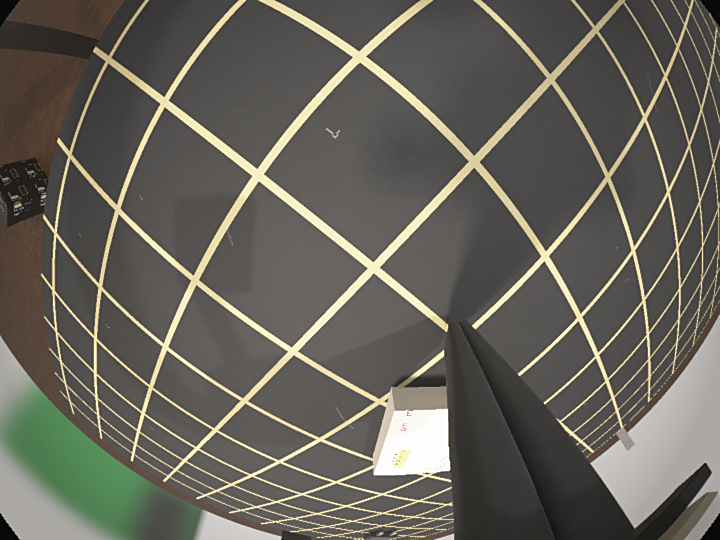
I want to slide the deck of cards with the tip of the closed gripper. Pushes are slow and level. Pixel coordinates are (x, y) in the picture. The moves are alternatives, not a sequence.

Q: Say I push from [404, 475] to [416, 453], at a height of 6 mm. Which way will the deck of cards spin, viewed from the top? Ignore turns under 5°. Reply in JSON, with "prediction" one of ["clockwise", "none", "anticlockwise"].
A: {"prediction": "none"}

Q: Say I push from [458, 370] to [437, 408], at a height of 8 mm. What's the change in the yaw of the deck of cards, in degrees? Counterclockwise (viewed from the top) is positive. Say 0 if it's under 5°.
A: 0

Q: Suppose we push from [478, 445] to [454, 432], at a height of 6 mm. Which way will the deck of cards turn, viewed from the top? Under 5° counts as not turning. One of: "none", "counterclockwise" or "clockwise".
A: counterclockwise

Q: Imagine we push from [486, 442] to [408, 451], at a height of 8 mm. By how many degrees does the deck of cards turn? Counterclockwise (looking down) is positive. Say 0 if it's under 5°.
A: -35

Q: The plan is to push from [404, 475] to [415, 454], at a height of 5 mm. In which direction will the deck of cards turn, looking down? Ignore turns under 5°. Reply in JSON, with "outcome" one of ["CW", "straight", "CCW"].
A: {"outcome": "straight"}

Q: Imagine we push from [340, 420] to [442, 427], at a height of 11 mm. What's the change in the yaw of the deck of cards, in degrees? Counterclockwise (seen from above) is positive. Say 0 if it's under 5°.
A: -27

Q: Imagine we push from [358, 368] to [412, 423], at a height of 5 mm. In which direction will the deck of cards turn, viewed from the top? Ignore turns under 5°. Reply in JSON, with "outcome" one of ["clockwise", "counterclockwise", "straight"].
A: {"outcome": "clockwise"}

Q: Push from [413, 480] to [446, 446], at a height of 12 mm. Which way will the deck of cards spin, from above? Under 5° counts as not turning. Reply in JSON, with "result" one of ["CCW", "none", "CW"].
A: {"result": "CCW"}

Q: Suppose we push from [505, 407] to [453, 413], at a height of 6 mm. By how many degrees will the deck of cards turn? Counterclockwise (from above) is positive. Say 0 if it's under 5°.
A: 21

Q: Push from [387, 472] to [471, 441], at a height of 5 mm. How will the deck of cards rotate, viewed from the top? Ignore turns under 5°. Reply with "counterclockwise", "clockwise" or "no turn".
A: counterclockwise
